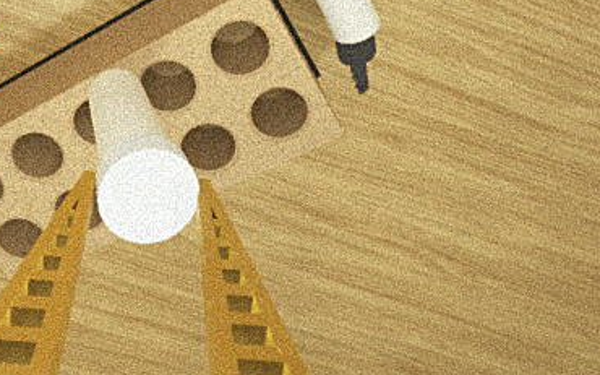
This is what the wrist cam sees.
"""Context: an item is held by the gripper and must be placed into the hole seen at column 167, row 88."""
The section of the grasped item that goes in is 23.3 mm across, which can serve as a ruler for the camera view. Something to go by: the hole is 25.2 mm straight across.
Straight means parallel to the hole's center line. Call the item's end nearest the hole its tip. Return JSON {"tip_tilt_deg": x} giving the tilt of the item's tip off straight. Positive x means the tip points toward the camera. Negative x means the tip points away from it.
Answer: {"tip_tilt_deg": -9.8}
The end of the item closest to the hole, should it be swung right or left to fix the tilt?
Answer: It should be swung right.
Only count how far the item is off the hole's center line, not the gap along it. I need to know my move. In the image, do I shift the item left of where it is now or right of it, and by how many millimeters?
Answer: Right of it, 22 mm
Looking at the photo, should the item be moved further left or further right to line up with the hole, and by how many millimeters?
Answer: Further right, 22 mm
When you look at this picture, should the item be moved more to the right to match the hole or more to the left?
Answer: right
